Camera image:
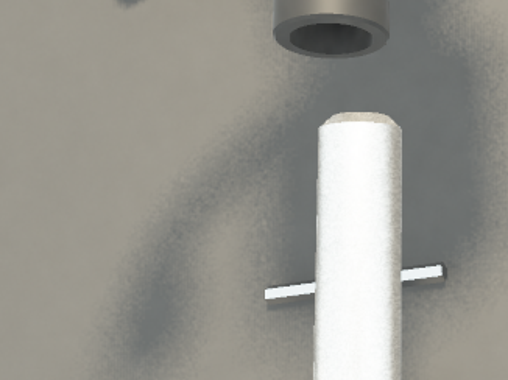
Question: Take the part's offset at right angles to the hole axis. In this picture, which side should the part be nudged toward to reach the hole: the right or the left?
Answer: It should be nudged toward the left.
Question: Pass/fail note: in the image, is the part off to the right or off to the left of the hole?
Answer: Off to the right
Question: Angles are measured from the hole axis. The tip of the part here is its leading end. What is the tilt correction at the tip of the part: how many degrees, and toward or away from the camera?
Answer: 5° away from the camera
